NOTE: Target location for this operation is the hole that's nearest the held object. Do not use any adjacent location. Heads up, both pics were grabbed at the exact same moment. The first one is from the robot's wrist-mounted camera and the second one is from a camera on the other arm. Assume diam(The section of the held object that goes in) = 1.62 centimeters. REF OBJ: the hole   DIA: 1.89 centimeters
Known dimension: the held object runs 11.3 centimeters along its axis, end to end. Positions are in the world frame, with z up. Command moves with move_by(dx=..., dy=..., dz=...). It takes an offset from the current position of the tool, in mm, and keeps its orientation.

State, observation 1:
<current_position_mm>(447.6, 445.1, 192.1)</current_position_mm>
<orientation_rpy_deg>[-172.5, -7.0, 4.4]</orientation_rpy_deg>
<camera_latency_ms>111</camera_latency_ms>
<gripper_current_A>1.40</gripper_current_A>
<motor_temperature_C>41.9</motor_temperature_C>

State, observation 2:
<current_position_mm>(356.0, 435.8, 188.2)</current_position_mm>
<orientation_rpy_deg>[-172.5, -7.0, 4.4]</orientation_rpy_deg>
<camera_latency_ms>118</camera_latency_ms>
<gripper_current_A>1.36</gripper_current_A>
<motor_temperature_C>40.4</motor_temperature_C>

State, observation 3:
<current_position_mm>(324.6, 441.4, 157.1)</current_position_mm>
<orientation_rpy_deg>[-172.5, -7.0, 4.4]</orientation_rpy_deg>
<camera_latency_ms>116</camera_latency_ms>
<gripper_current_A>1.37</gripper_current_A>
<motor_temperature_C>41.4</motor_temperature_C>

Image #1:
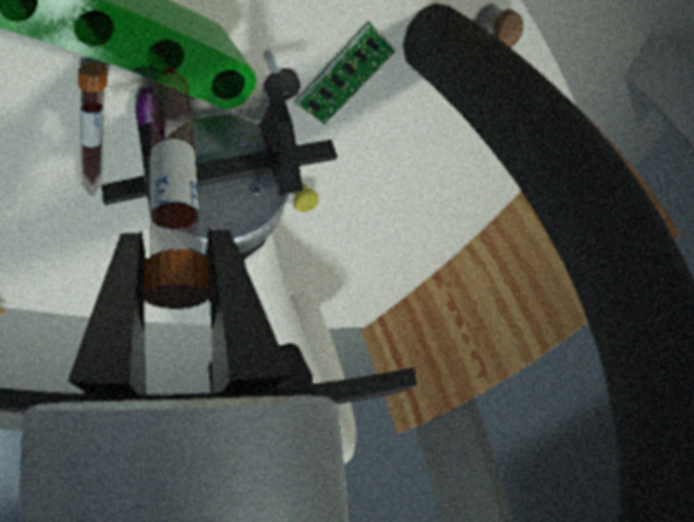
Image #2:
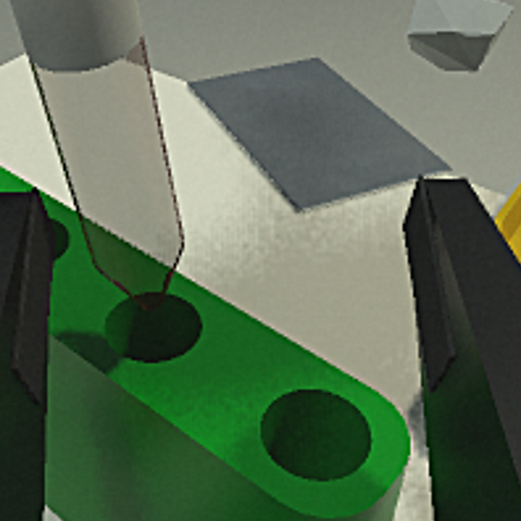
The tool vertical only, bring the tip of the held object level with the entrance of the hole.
move_by(dx=0.0, dy=0.0, dz=-9.6)
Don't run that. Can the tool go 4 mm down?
move_by(dx=0.0, dy=0.0, dz=-4.0)
